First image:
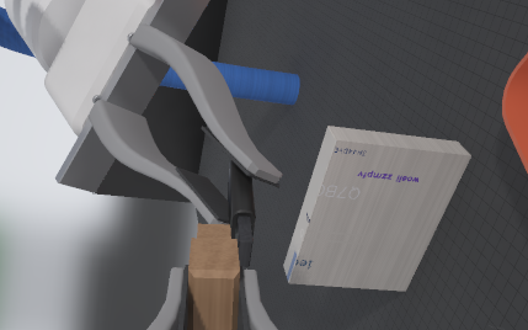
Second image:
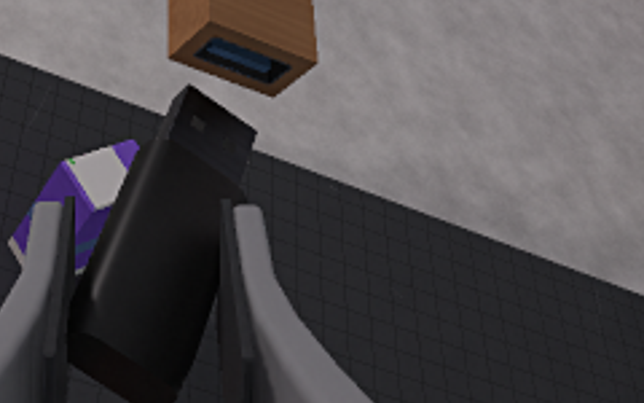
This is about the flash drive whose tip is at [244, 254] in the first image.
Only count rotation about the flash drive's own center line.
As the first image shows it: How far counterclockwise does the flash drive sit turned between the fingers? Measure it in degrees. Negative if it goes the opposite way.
30.8

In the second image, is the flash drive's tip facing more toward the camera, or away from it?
away
